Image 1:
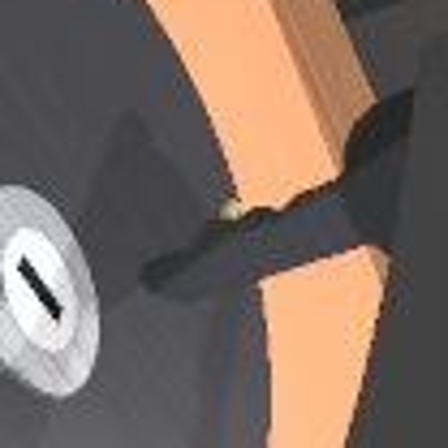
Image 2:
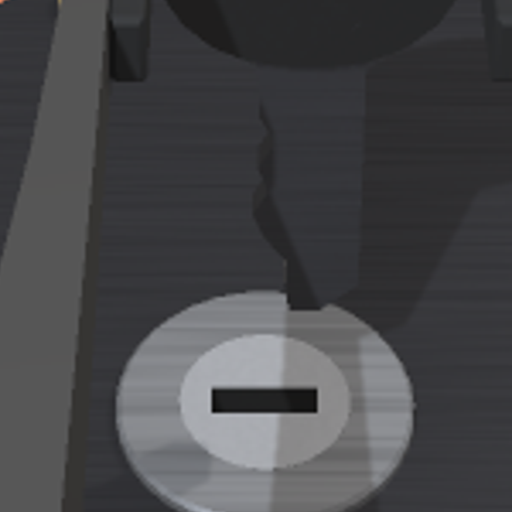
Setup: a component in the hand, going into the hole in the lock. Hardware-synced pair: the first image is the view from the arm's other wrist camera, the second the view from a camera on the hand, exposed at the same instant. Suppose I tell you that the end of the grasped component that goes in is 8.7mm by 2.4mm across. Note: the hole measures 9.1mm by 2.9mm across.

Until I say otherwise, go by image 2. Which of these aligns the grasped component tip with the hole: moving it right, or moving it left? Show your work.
Tip at (304, 299), hole at (264, 400)
Gap along the axis ≈ 12.2 mm
Pushed straight in, it lands at (301, 395)
Its miss has a component of 36.4 px right
Scale that way ≈ 11.6 px/mm
Offset = 36.4 / 11.6 = 3.1 mm
Answer: left
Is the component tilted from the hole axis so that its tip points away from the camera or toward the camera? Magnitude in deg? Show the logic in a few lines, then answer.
If it were straight, the component would be seen about 42° from end-on
It's seen about 44° from end-on
Its back end leans 44 - 42 = 2° away from the camera, so its tip points toward the camera
Answer: toward, 2°
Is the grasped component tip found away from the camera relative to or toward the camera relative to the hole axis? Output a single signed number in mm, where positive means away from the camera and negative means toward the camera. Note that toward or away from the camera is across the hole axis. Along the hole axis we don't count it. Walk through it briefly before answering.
Image 2: tip at (304, 299), hole at (264, 400)
Image 1: tip at (145, 278), hole at (40, 289)
Let g be the gap along the axis, d the offset away from image 2's camera, and s the offset to the right in image 2
s ≈ 3.1 mm
In image 2 it looks 8.2 mm out along the axis: 0.64 g + 0.77 d - 0.01 s = 8.2
In image 1 it looks 11.6 mm out along the axis: 0.87 g + 0.43 d + 0.26 s = 11.6
Solving: g = 12.1 mm, d = 0.6 mm
Answer: 0.6
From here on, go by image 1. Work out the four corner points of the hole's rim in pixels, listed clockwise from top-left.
(23, 253), (63, 309), (57, 325), (16, 269)
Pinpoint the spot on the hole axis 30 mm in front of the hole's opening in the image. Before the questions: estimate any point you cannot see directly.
(271, 219)
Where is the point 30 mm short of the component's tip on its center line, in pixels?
(382, 200)
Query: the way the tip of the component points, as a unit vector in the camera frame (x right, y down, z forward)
[-0.93, 0.31, 0.22]
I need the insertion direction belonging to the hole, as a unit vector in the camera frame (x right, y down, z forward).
[-0.93, 0.28, 0.25]
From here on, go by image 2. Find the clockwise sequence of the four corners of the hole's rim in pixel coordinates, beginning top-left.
(212, 387), (317, 387), (318, 413), (211, 413)
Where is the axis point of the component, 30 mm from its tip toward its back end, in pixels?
(309, 17)
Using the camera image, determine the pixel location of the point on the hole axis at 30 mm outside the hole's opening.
(268, 148)
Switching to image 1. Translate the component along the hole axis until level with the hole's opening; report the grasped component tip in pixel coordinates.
(55, 305)
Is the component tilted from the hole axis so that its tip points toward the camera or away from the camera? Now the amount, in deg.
toward, 2°
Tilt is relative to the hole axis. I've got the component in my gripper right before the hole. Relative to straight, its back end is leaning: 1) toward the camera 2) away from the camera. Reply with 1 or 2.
2
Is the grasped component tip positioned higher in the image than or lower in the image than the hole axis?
lower
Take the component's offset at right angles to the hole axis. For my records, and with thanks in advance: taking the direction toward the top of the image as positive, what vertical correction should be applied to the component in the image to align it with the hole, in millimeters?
+2.3 mm
